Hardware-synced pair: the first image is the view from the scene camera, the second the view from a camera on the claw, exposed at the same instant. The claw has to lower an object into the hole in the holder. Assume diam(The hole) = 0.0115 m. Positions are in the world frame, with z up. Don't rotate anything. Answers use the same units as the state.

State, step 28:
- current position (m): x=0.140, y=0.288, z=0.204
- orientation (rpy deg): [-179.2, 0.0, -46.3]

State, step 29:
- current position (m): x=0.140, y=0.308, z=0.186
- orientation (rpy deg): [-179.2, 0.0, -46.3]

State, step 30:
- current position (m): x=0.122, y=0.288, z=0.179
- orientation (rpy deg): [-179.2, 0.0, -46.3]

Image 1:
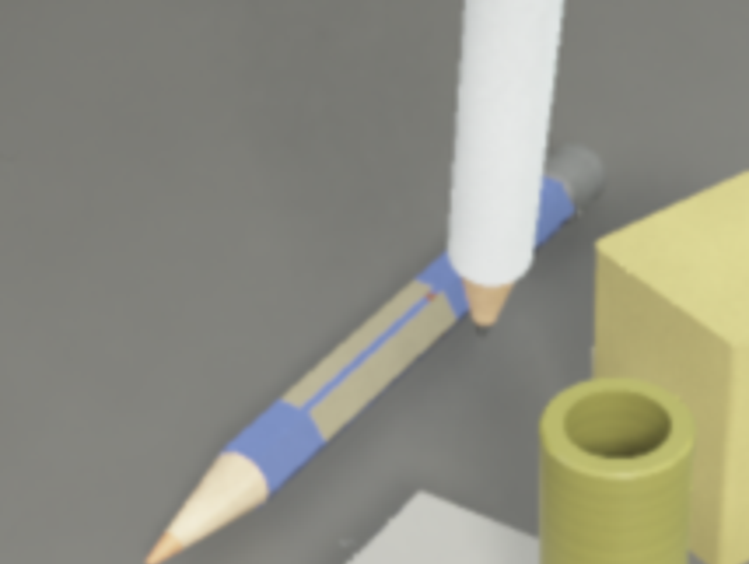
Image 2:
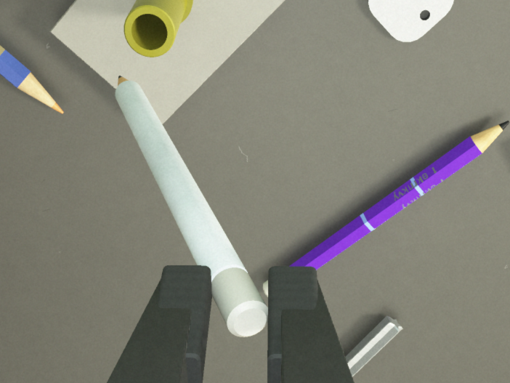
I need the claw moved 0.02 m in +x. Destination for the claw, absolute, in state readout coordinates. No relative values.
x=0.142, y=0.288, z=0.179

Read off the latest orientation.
[-179.2, 0.0, -46.3]

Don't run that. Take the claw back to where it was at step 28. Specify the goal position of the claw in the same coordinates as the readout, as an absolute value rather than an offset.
x=0.140, y=0.288, z=0.204
